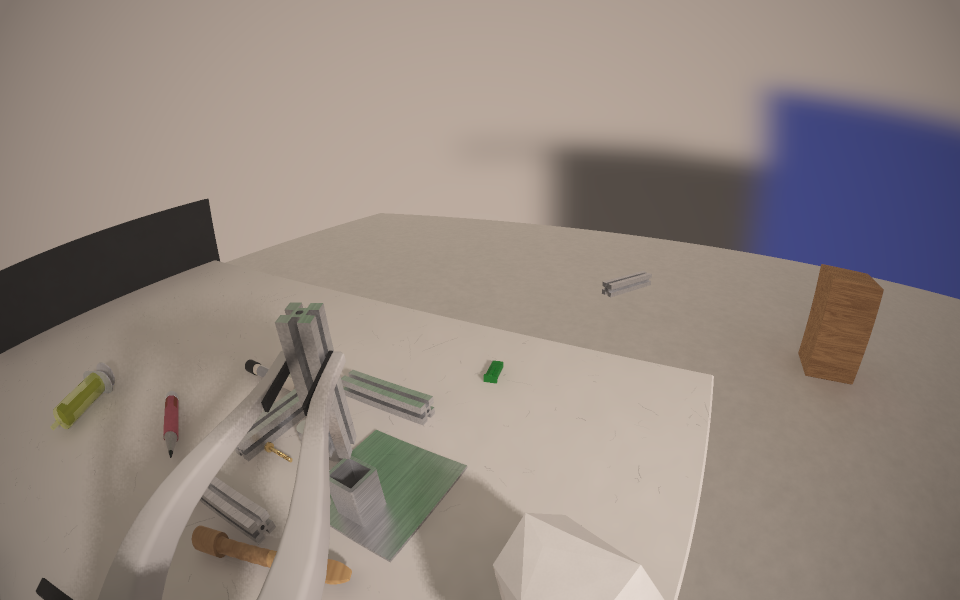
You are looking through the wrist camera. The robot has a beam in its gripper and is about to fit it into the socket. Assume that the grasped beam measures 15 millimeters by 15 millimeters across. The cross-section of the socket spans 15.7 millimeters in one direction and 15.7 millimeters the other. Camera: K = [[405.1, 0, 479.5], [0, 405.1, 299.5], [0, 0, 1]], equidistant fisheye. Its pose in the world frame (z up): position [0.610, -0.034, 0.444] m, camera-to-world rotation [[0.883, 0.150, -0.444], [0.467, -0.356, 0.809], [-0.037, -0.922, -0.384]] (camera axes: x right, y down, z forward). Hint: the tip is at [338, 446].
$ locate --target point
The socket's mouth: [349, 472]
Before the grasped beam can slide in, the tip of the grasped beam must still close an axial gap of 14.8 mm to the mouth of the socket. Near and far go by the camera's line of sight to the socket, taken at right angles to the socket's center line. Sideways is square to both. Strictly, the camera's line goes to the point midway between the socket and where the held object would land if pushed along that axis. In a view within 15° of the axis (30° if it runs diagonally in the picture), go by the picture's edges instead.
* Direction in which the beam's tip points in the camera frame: [0.00, 0.88, 0.48]
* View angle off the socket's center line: 46°
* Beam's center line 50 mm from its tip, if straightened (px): [313, 358]
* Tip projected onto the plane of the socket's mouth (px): [345, 467]
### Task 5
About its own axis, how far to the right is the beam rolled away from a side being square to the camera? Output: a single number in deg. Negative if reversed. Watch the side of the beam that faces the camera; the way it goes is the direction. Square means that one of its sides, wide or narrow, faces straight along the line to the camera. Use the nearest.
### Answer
-29
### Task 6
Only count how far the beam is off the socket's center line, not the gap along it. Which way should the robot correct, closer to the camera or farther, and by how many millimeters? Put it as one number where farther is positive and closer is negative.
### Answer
-4.8 mm
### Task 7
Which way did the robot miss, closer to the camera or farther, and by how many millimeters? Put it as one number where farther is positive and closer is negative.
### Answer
+4.8 mm
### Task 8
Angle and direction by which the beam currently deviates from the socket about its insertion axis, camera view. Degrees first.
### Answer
28° counterclockwise
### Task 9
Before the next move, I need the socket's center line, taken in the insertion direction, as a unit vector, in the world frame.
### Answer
[0.00, 0.00, -1.00]
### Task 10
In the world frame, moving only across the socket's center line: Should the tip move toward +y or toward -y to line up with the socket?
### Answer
-y
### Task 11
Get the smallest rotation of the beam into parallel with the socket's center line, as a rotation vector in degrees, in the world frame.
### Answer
[-5, -5, 0]
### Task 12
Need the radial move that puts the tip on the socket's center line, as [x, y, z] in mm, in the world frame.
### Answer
[4.5, -1.9, 0.0]
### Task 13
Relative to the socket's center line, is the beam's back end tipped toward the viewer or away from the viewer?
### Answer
Toward
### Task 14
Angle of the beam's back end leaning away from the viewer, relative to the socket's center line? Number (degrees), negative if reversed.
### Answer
-7
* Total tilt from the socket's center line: 7°
